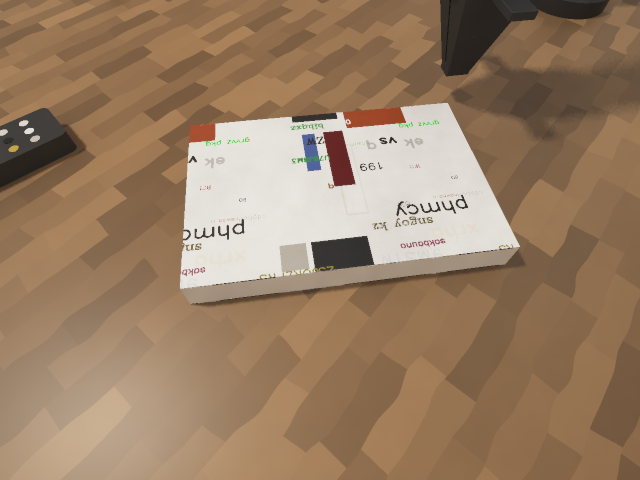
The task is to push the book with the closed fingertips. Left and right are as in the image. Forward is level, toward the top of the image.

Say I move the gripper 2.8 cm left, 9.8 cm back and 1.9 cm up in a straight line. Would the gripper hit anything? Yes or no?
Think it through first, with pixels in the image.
Path of the gripper's tip: (454, 70) to (449, 130)
Height above the table: 2.7 cm to 4.5 cm
Nothing is in the way.
Answer: No
